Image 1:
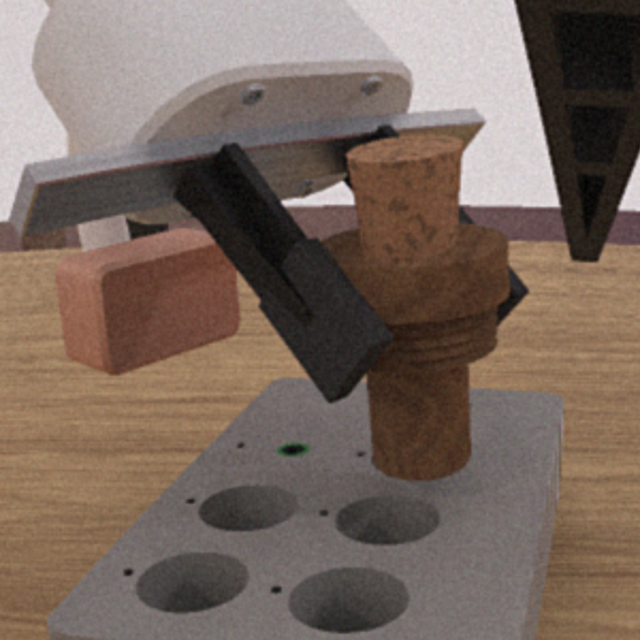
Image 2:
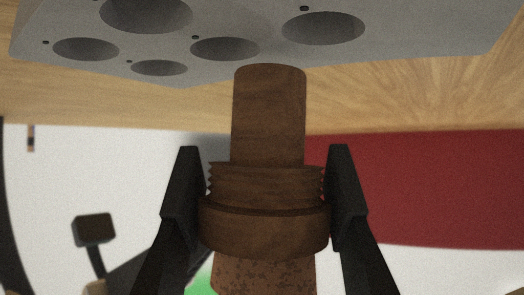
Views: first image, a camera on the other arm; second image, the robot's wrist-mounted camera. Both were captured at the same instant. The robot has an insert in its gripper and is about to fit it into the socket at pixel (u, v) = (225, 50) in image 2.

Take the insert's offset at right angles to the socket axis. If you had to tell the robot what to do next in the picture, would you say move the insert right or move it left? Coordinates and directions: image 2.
I'd say move it left.
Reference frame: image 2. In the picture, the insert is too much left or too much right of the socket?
Too much right
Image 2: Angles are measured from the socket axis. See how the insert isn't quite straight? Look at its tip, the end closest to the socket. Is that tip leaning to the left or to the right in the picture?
Right
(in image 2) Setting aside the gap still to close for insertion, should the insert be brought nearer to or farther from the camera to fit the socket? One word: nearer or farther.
farther
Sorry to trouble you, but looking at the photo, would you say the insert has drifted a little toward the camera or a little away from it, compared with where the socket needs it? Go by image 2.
toward
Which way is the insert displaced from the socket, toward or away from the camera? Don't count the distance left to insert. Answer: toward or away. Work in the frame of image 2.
toward
